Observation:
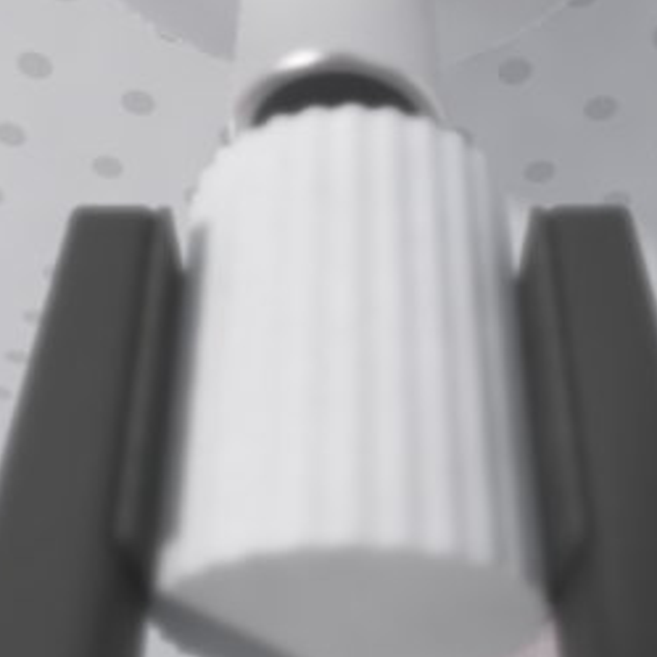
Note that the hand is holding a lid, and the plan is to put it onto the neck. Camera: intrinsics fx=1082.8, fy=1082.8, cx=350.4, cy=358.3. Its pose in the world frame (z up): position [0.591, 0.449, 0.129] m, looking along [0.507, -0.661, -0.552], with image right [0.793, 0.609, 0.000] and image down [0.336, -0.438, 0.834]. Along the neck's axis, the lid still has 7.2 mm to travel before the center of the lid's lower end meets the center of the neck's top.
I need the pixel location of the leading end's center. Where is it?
[349, 222]

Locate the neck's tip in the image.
[337, 139]

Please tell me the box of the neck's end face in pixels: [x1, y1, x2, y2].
[230, 54, 445, 210]

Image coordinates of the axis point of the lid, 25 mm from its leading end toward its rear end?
[349, 614]

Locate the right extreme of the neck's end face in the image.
[444, 140]

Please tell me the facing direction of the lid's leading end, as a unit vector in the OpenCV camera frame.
[0.00, -0.83, 0.55]

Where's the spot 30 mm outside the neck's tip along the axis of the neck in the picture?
[333, 573]

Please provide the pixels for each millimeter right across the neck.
15.3

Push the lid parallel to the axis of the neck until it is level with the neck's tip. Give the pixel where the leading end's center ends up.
[349, 138]

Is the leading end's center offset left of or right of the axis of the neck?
right

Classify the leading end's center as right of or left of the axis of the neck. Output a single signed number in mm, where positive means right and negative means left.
+0.8

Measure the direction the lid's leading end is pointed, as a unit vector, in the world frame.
[0.00, 0.00, -1.00]

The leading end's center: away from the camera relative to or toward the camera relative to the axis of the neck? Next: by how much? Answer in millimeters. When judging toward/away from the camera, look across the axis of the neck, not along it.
toward, 0.1 mm

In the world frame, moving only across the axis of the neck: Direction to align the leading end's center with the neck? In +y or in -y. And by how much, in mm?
-y, 0.5 mm

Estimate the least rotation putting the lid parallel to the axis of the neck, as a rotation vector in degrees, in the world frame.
[0, 0, 0]

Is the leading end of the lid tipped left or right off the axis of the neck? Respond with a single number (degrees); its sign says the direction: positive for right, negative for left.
0.0
